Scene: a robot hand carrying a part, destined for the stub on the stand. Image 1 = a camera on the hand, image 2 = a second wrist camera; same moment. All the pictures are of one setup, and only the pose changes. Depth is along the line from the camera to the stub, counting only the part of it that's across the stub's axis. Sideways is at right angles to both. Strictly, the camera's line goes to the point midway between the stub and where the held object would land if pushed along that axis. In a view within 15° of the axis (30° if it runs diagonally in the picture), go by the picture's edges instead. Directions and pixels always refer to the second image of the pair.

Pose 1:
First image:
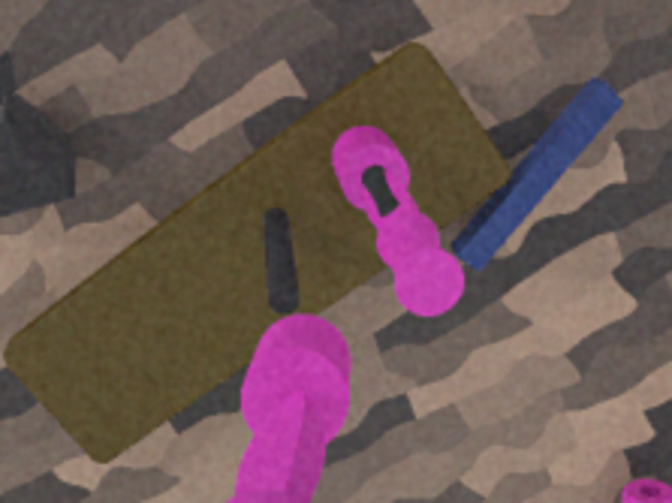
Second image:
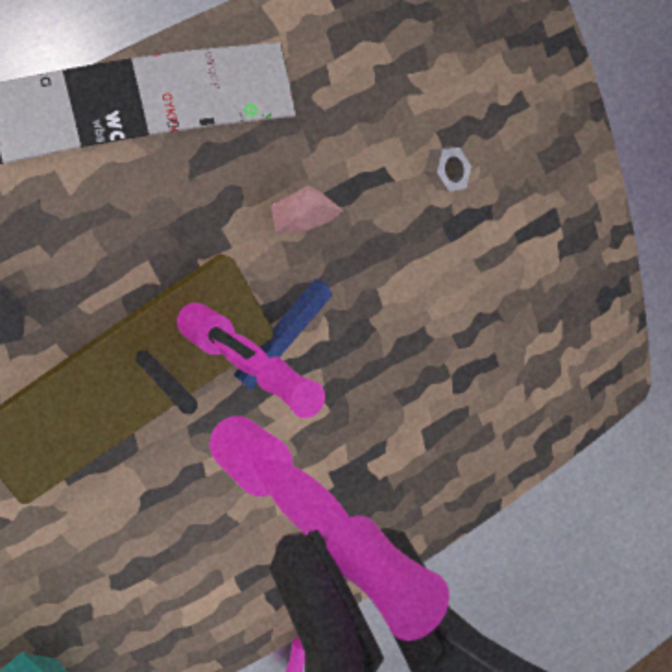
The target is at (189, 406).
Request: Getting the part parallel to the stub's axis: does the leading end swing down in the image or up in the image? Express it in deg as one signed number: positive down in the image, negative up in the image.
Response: -8.4
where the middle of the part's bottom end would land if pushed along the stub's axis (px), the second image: (195, 400)

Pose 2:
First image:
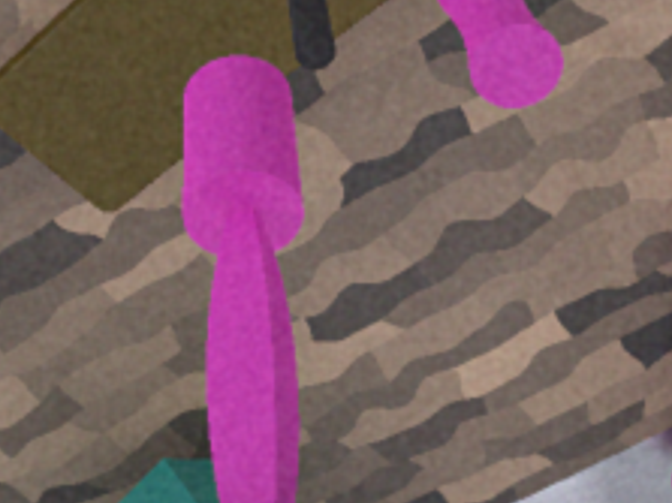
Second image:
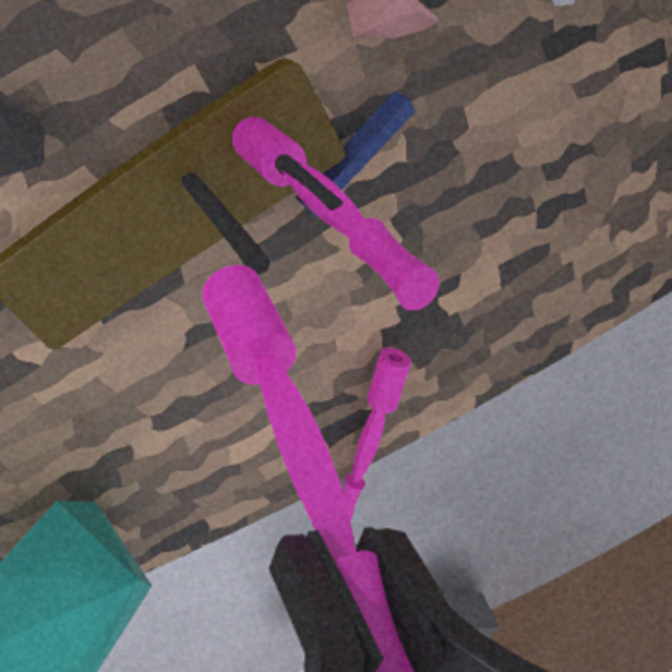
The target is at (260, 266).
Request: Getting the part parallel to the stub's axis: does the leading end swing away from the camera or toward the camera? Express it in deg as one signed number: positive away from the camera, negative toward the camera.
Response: 6.6
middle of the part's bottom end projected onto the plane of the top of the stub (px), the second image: (217, 269)
